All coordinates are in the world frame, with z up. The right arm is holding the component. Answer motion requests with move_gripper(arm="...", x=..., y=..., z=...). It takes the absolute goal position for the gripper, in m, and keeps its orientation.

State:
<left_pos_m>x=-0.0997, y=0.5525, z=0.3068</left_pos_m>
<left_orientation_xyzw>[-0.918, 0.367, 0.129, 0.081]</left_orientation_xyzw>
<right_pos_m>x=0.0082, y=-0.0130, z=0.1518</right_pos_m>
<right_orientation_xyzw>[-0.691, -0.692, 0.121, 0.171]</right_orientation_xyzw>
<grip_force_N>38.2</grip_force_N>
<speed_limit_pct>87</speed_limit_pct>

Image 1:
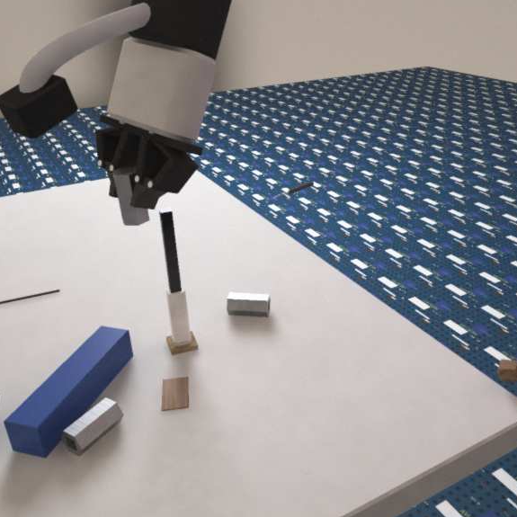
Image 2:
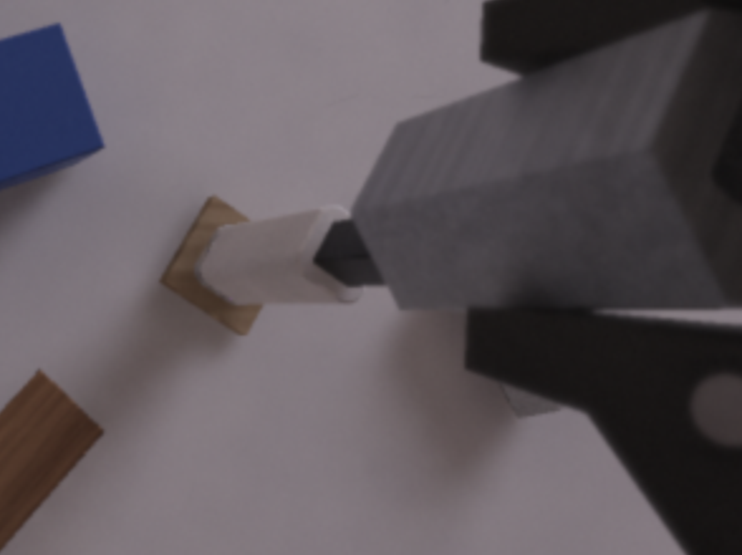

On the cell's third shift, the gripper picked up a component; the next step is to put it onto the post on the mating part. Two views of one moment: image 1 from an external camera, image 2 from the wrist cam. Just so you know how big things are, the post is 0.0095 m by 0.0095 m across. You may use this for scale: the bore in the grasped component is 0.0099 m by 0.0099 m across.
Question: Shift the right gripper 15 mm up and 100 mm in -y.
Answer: move_gripper(arm="right", x=0.0082, y=-0.1130, z=0.1668)

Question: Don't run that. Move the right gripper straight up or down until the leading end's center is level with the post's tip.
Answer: move_gripper(arm="right", x=0.0082, y=-0.0130, z=0.1502)
